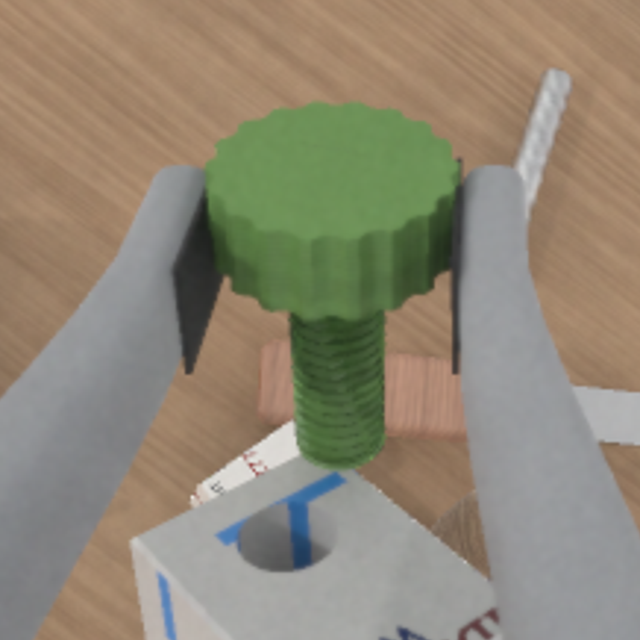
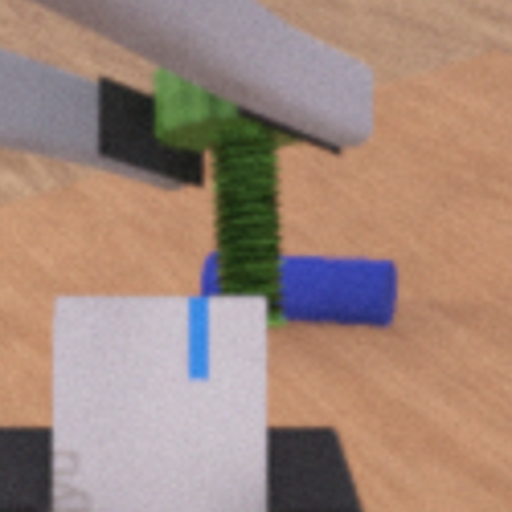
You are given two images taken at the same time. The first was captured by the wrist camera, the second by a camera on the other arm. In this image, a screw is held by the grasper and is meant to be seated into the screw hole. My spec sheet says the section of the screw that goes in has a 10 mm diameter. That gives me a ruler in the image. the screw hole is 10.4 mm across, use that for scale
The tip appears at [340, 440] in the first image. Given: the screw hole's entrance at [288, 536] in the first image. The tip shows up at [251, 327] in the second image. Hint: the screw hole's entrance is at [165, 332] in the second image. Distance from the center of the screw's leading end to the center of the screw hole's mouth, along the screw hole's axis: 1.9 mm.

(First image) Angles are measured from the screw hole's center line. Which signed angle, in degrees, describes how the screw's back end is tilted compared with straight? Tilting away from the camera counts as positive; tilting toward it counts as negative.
-7°
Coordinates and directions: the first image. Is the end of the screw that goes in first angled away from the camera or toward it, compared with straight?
away
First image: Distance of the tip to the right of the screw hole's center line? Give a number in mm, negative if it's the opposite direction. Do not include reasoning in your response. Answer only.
6.3
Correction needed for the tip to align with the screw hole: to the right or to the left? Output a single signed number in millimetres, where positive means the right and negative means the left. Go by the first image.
-6.3
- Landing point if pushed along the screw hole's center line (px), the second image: [251, 341]
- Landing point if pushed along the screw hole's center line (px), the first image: [341, 454]
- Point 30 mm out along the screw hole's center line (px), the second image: [165, 113]
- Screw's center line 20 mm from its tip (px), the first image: [336, 296]
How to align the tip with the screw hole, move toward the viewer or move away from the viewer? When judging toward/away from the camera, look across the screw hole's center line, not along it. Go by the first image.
Toward
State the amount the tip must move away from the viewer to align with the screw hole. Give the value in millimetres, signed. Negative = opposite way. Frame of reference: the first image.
-12.2
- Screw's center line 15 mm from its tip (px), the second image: [247, 219]
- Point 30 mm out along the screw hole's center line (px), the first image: [264, 283]
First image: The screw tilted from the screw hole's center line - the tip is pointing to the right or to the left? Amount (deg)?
1° left
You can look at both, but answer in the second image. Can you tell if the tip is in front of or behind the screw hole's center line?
Behind
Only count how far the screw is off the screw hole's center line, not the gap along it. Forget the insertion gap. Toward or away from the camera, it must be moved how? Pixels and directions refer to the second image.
Toward the camera
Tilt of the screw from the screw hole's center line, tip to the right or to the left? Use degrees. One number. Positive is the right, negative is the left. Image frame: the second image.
2
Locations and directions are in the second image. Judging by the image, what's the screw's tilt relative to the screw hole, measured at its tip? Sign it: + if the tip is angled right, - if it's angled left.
2°
